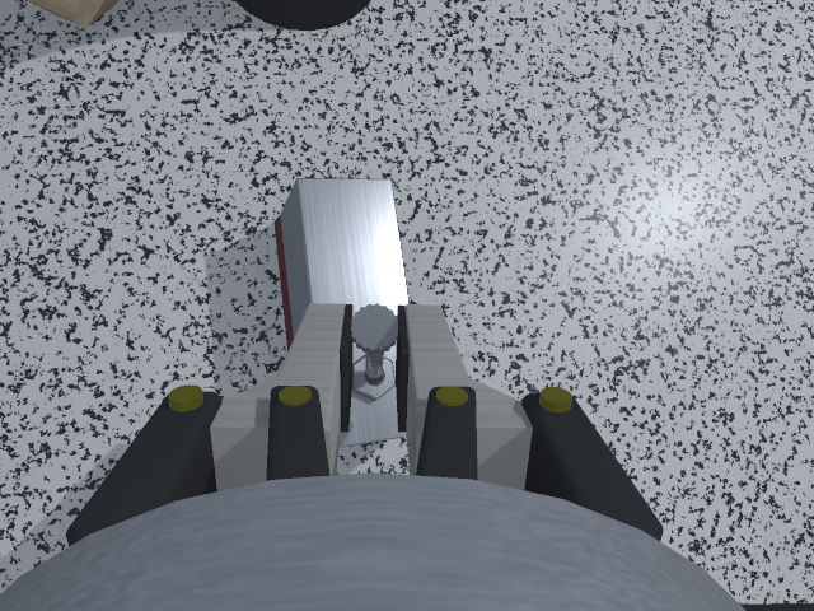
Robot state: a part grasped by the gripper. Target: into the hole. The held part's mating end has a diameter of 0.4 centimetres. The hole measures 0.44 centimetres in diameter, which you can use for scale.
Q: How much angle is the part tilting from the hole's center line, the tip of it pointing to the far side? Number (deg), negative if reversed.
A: +12
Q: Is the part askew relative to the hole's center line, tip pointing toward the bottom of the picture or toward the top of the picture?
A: Down
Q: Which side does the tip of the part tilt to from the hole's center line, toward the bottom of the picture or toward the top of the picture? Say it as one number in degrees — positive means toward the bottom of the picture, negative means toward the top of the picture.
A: +16
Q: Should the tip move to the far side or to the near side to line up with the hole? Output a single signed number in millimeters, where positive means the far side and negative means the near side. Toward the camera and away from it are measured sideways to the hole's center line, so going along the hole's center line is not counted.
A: +1
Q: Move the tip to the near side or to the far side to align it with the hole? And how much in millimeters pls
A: Far side, 1 mm
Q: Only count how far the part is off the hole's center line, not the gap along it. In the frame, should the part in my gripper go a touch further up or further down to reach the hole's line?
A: down
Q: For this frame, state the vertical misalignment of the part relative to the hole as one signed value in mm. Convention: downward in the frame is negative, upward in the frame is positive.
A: +1 mm
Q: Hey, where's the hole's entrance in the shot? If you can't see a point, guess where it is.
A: [374, 375]
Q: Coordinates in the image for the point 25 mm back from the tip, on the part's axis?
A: [374, 332]
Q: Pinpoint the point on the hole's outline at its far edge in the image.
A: [382, 372]
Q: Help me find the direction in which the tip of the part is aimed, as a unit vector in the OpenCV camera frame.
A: [-0.05, 0.40, 0.92]
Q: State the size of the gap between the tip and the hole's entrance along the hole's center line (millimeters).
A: 4 mm
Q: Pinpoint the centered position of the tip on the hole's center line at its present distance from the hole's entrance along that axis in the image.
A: [379, 373]
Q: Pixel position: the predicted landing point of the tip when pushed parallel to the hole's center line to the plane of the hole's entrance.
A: [369, 372]
